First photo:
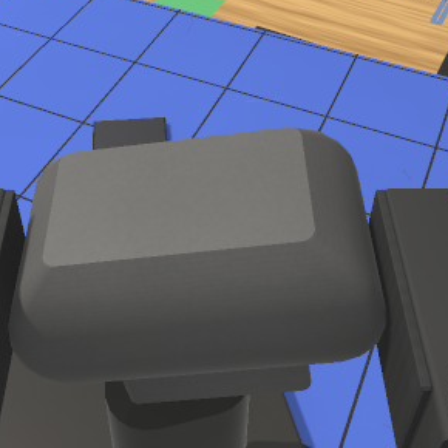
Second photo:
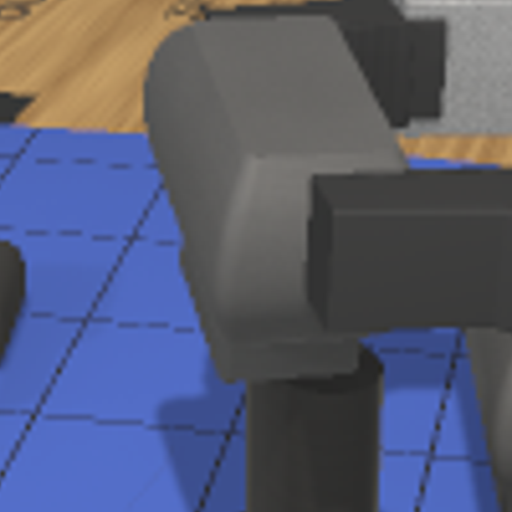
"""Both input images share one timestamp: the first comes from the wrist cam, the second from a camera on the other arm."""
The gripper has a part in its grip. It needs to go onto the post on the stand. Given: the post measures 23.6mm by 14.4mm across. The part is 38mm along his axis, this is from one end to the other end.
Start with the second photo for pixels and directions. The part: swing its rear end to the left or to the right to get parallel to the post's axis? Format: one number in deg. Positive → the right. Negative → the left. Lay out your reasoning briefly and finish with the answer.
Bottom at (265, 316)
30 mm back along its center line: (285, 131)
If it were straight, that would be at (266, 116)
The difference has a component of 19.9 px to the right
At about 7.74 px/mm, that's 19.9 / 7.74 = 2.6 mm
Its rear end leans asin(2.6 / 30) = 5° that way, so its bottom points to the left
So: -5
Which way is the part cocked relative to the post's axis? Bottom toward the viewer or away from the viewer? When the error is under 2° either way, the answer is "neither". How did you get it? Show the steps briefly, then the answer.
If it were straight, the part would be seen about 61° from end-on
It's seen about 53° from end-on
Its rear end leans 61 - 53 = 8° toward the viewer, so its bottom points away from the viewer
So: away
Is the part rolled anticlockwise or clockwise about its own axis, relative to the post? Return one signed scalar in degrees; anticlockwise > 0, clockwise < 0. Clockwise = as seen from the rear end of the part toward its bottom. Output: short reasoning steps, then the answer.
Across its bottom, its midline runs from (197, 320) to (332, 311)
Matched to the post, that would run from (203, 331) to (326, 301)
So it's rolled about 15° clockwise
So: -15
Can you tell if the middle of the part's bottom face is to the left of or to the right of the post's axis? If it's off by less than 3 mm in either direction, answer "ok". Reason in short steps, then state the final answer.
Bottom at (265, 316), post at (313, 351)
Gap along the axis ≈ 2.7 mm
Pushed straight on, it lands at (265, 332)
Its miss has a component of 48.1 px to the left
Scale that way ≈ 7.3 px/mm
Offset = 48.1 / 7.3 = 6.6 mm
So: left
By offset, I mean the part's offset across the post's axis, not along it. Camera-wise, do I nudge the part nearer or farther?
nearer
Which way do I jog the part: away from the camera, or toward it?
toward
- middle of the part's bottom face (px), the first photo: (218, 341)
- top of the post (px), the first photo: (178, 379)
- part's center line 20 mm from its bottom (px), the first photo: (198, 270)
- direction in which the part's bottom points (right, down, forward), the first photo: [0.16, 0.74, 0.65]
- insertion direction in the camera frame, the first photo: [0.01, 0.78, 0.62]
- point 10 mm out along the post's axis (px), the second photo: (314, 286)
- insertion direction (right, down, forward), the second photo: [0.02, 0.77, 0.64]
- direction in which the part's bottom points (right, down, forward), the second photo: [-0.06, 0.67, 0.74]
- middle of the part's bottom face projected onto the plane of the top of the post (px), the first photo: (218, 350)
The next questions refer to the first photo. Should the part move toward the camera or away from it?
toward
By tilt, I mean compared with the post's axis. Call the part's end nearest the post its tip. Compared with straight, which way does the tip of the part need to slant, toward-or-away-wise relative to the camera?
Toward the camera
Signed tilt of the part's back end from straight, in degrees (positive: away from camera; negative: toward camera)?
-3°
